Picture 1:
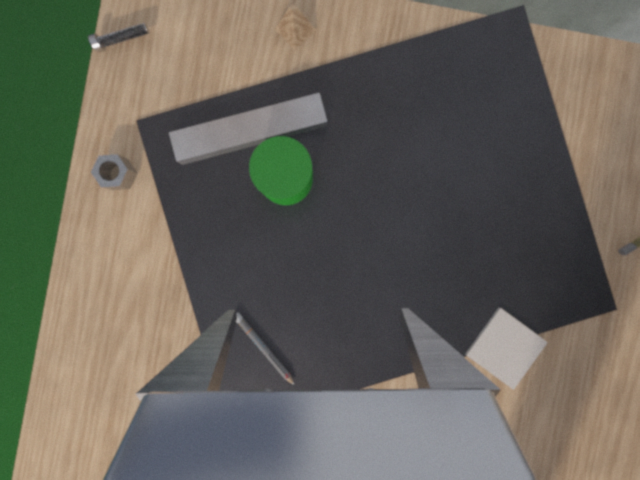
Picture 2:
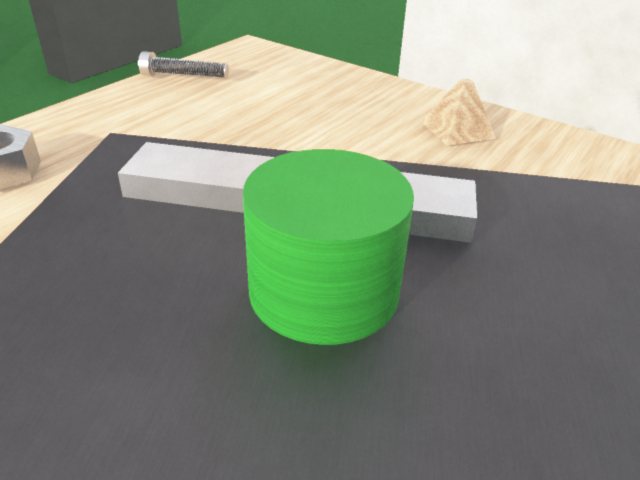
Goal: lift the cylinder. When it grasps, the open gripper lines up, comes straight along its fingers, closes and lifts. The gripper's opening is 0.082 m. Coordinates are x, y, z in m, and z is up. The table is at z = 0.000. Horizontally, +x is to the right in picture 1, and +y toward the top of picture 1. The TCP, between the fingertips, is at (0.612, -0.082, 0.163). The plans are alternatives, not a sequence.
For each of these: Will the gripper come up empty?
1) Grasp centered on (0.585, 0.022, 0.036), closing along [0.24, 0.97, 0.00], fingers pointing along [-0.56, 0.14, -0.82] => No
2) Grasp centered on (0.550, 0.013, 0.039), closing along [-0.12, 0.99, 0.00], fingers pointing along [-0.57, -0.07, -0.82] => Yes
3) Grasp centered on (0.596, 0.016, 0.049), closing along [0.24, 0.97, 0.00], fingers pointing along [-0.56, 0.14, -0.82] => Yes
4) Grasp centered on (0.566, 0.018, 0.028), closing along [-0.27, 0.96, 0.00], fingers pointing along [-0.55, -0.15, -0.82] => No
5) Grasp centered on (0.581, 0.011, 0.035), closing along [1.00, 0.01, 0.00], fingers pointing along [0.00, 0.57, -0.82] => No
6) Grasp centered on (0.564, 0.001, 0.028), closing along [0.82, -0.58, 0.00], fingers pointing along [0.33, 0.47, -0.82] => Yes
